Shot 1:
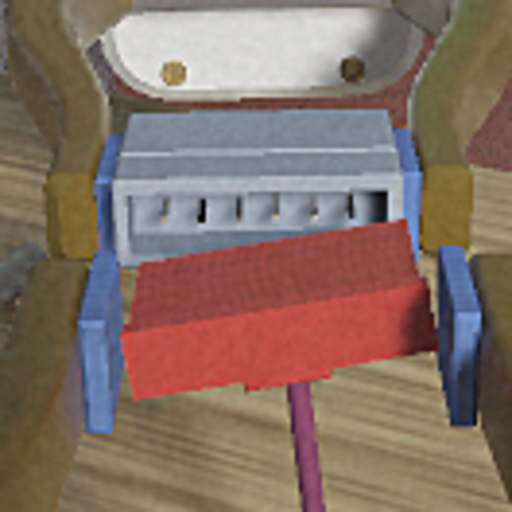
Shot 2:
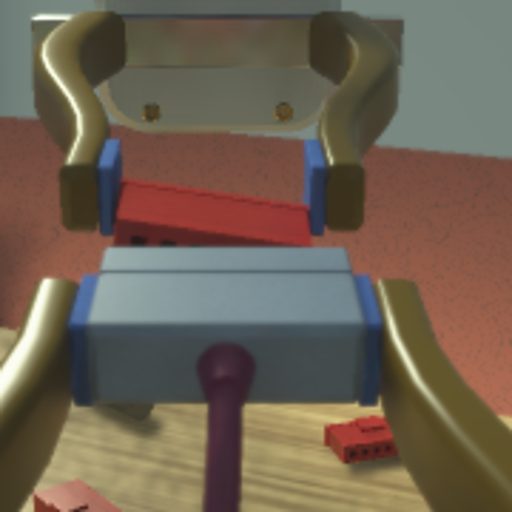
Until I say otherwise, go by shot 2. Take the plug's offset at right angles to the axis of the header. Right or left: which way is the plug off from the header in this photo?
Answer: It's off to the left.
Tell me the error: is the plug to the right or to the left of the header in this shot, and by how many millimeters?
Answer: To the left, 2.1 millimeters
